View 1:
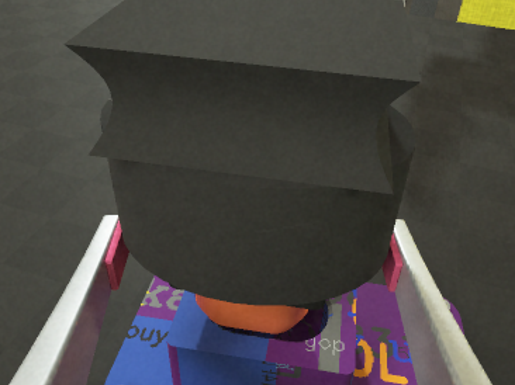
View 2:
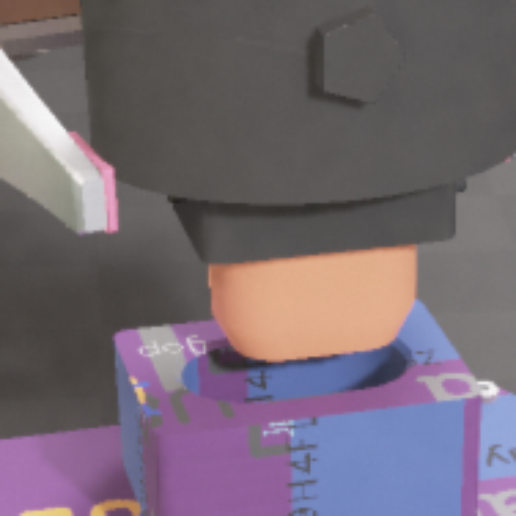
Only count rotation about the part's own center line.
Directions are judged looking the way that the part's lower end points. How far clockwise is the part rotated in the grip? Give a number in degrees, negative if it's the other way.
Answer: 10.3
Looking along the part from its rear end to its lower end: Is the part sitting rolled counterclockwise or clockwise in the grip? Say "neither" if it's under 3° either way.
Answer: Clockwise
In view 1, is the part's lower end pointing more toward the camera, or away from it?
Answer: Away
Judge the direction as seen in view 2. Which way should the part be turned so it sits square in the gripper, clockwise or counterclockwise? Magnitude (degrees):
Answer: Counterclockwise, 10.3°
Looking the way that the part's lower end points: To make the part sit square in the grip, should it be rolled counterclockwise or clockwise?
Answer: Counterclockwise
